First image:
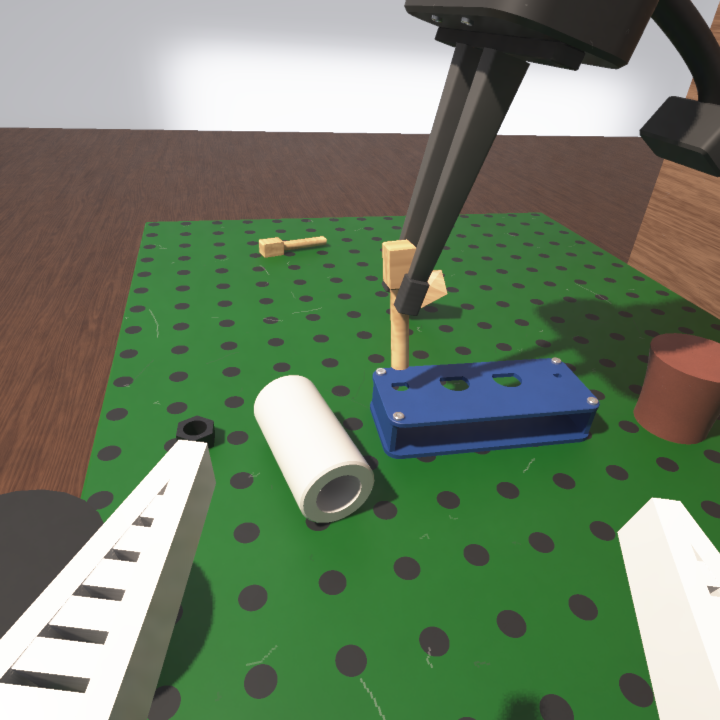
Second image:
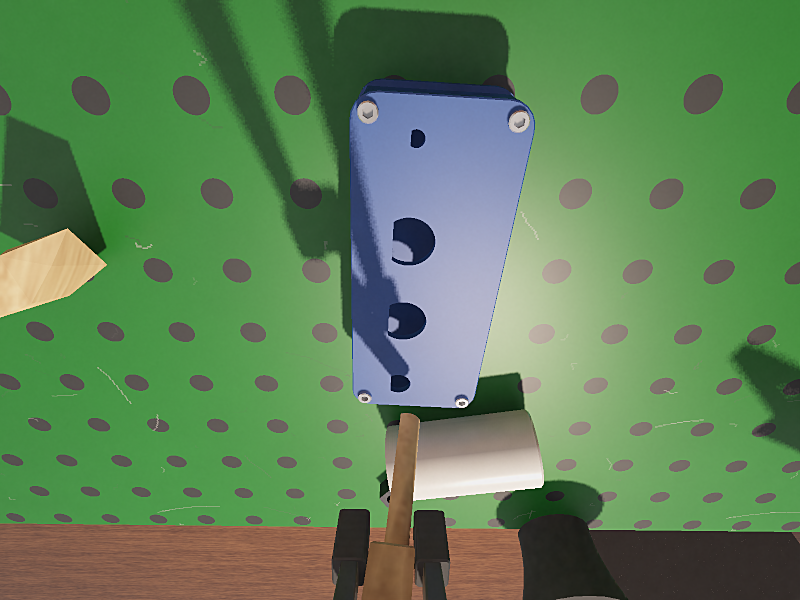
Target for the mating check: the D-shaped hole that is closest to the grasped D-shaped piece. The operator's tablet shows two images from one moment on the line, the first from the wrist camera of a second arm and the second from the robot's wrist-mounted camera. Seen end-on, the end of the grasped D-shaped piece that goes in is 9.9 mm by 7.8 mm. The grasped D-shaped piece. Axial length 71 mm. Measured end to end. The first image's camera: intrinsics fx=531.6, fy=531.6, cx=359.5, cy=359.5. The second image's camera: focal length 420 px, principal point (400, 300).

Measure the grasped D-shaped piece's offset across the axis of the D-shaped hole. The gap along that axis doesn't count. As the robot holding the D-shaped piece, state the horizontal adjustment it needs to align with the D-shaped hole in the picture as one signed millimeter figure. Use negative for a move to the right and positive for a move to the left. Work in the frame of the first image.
-1.3 mm
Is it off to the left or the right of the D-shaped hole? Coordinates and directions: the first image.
left
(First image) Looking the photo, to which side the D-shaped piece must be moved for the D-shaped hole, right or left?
Right
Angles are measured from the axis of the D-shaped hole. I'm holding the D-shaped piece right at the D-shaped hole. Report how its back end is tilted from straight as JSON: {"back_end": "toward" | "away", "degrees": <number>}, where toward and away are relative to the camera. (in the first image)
{"back_end": "away", "degrees": 4}
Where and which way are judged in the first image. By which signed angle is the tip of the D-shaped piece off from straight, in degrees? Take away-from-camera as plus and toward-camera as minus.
-4°
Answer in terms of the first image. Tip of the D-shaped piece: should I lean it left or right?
Left.
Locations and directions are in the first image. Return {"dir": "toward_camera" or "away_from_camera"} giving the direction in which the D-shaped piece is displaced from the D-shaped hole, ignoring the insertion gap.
{"dir": "toward_camera"}
